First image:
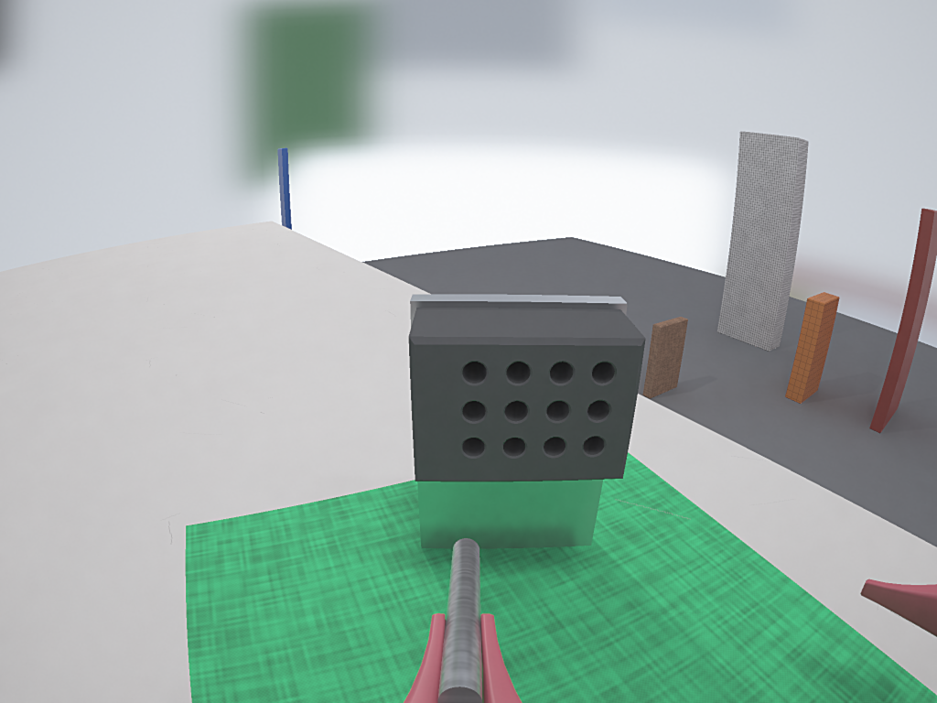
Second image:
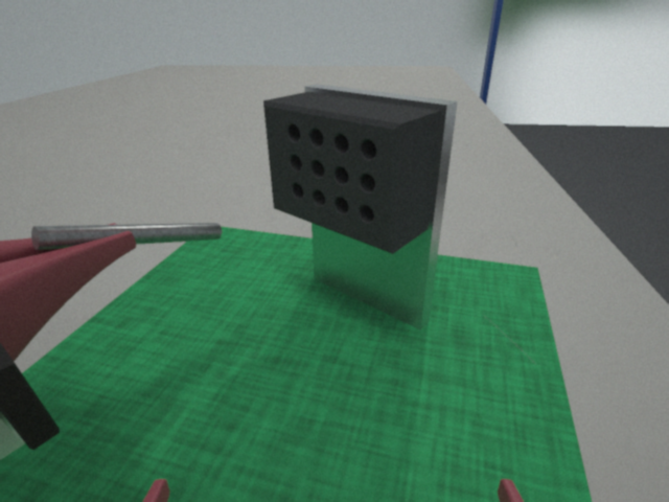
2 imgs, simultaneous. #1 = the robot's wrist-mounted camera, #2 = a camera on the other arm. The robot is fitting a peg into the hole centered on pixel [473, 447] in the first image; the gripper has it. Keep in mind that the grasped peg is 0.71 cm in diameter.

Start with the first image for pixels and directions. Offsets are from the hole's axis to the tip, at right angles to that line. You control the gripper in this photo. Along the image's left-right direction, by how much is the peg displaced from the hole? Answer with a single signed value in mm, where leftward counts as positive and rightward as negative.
+2.6 mm

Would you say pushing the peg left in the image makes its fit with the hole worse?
Yes

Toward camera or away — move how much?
4.2 mm toward the camera.

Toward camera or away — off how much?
4.2 mm away from the camera.

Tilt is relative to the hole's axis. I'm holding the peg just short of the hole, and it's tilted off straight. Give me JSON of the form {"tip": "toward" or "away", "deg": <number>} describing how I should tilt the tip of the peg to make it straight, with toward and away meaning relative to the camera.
{"tip": "toward", "deg": 20}
